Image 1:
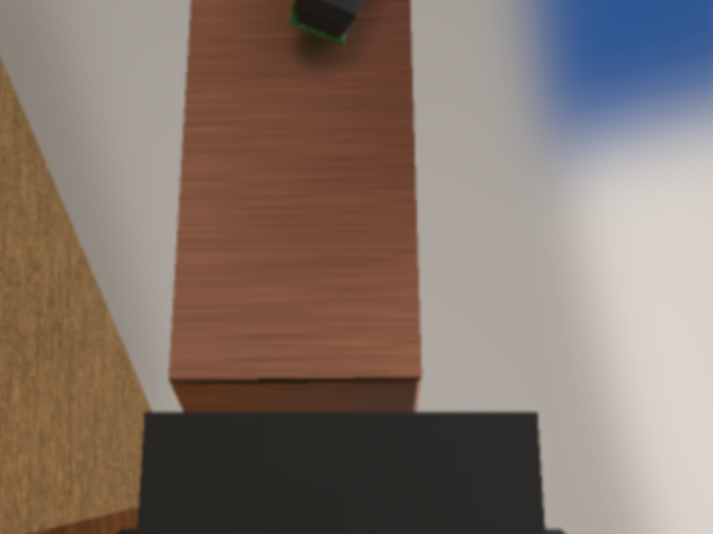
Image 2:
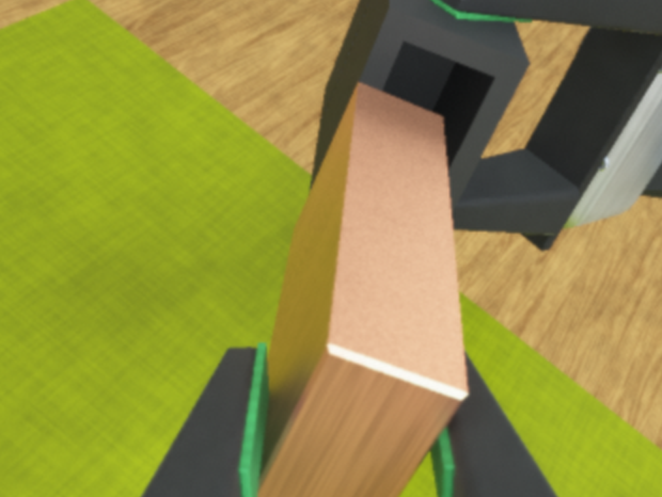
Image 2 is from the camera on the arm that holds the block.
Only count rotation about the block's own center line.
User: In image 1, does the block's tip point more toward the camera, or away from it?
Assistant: Toward
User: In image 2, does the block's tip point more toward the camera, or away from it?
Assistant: Away
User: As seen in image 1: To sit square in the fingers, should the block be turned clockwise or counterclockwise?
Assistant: Clockwise
